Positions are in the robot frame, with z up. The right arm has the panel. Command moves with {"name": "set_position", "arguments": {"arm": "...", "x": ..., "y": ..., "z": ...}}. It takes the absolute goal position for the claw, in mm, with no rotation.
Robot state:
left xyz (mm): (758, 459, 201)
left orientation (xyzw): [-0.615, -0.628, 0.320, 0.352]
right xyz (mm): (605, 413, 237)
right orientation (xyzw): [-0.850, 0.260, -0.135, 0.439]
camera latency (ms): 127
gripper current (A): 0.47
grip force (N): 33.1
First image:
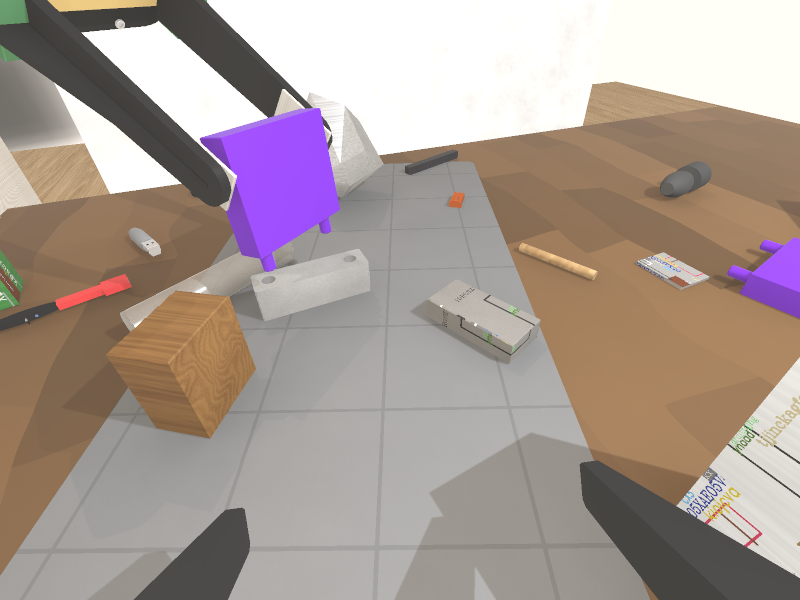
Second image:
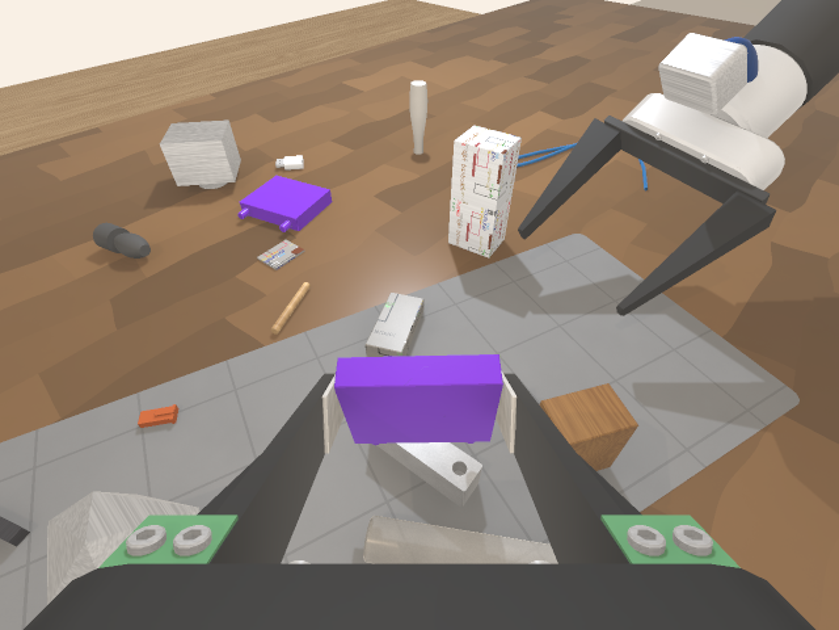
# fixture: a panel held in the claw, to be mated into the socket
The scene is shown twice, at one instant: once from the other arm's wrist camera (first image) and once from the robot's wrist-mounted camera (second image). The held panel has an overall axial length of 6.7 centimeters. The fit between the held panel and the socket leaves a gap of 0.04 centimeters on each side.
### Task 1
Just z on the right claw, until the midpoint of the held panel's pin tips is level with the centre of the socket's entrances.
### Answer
{"name": "set_position", "arguments": {"arm": "right", "x": 605, "y": 413, "z": 225}}
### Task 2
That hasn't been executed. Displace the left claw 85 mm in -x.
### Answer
{"name": "set_position", "arguments": {"arm": "left", "x": 673, "y": 459, "z": 201}}
